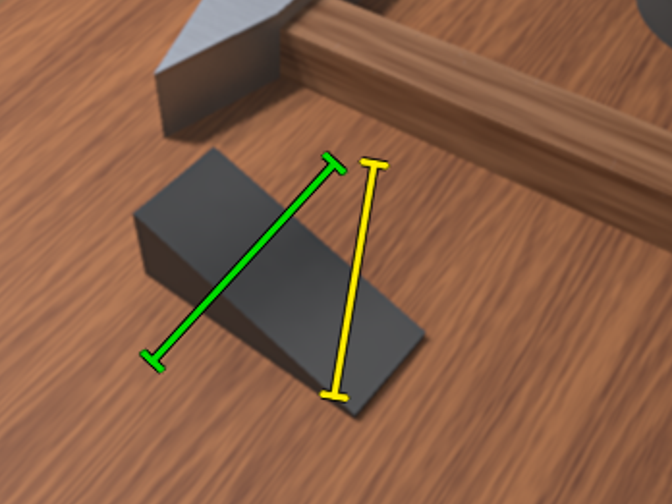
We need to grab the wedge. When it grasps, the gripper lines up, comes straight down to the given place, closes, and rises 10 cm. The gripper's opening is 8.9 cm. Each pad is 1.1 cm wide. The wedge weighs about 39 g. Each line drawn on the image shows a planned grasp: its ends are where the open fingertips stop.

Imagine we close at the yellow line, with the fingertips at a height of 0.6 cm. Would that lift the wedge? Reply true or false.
false
